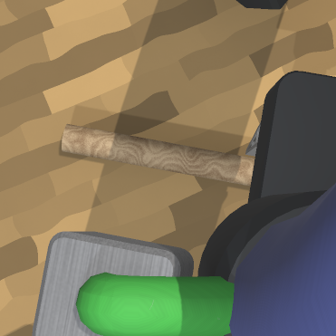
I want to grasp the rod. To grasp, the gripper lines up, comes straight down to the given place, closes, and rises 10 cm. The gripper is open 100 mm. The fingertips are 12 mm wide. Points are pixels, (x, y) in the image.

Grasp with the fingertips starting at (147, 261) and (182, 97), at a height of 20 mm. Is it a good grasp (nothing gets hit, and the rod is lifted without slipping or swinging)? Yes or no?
No
